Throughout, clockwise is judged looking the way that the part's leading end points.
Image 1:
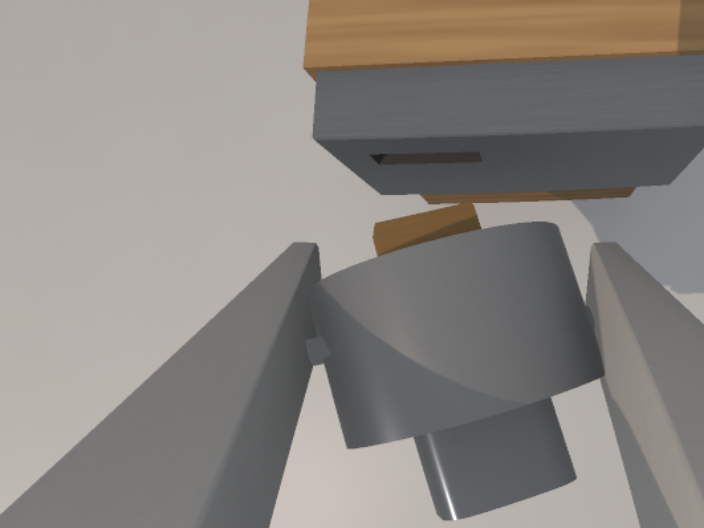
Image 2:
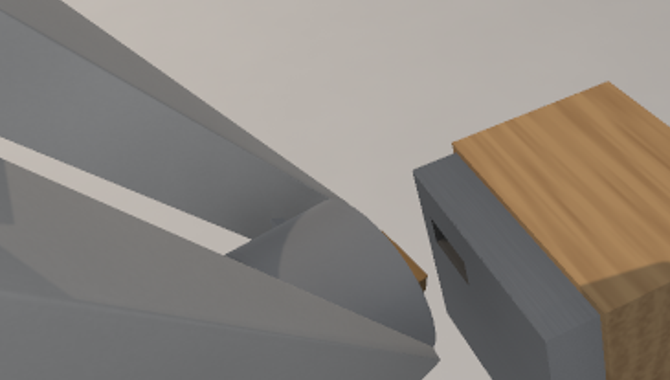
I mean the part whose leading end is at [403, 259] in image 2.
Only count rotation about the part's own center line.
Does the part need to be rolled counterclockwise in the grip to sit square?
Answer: Yes
